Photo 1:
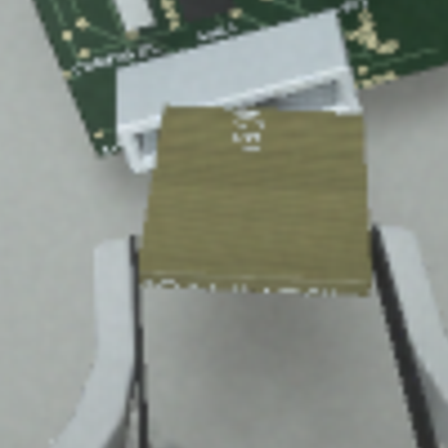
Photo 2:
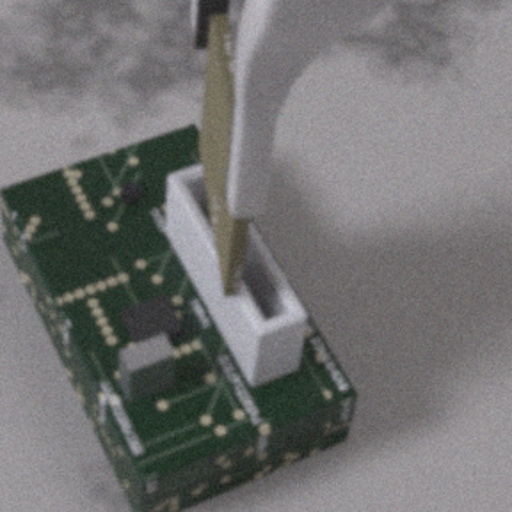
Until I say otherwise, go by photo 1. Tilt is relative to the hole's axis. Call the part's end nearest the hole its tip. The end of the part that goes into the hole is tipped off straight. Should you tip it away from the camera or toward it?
toward
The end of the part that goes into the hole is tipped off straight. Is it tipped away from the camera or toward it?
away
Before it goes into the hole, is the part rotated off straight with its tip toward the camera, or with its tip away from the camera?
It's rotated with its tip away from the camera.
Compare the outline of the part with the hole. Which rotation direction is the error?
Clockwise
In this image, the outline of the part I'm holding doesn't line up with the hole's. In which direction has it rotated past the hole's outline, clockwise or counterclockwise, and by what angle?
Clockwise, 17°.
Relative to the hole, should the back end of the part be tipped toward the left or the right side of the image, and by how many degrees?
Toward the right side, 6 degrees
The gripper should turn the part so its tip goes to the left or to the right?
So the tip goes to the left.
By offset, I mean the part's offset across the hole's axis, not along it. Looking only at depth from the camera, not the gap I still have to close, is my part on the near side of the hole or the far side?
It's on the near side.
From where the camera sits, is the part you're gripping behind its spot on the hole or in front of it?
In front
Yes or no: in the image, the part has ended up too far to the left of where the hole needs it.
No
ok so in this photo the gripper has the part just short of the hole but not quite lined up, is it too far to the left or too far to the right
too far to the right
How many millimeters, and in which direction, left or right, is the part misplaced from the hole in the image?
3.1 mm, right
